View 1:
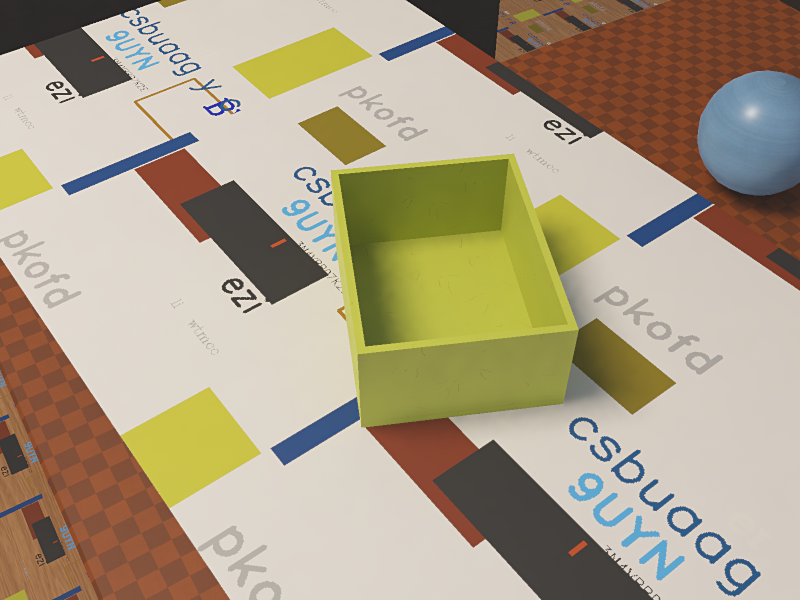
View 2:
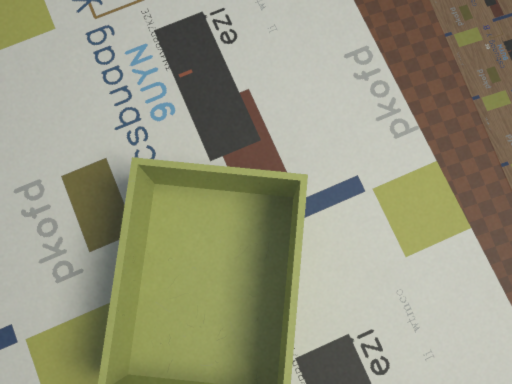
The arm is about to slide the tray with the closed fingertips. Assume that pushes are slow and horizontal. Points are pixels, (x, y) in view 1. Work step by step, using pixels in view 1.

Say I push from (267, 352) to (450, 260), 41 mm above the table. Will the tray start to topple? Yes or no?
Center of mass: (441, 291)
The push is 41 mm up, and the edge of the base is 60 mm past the center of mass.
Tipping takes table friction over about 1.5, and most tables have less.
Answer: No
